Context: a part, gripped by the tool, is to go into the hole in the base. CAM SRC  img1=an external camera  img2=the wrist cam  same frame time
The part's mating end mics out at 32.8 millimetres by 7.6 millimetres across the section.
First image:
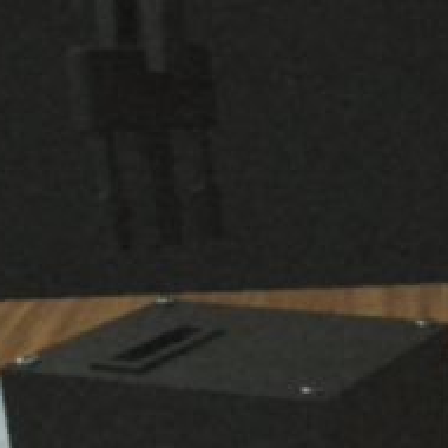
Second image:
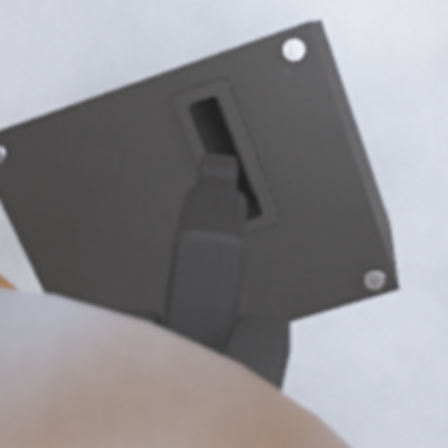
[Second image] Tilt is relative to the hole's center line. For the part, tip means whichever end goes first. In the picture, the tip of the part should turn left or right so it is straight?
right
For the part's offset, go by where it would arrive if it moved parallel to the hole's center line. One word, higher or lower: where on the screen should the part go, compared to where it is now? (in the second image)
higher
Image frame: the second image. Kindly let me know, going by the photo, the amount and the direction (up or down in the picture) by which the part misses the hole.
Down, 7.0 mm
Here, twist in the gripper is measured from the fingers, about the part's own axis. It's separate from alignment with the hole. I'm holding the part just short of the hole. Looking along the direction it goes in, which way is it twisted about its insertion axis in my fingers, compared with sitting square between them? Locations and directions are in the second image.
Clockwise
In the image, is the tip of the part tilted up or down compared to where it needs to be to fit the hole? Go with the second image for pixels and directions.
up
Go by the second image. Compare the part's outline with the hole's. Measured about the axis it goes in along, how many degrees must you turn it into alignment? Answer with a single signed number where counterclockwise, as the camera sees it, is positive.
+30 degrees
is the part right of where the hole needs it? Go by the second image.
yes
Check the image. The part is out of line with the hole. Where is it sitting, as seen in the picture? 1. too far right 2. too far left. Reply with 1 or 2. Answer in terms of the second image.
1
